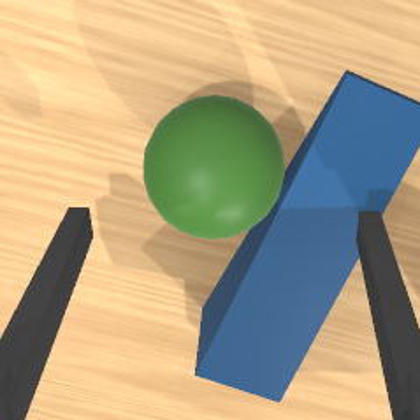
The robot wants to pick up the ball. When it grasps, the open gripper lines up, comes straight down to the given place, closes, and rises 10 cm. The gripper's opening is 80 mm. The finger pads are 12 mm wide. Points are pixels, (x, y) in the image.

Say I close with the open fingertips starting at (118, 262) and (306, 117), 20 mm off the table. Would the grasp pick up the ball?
Yes.
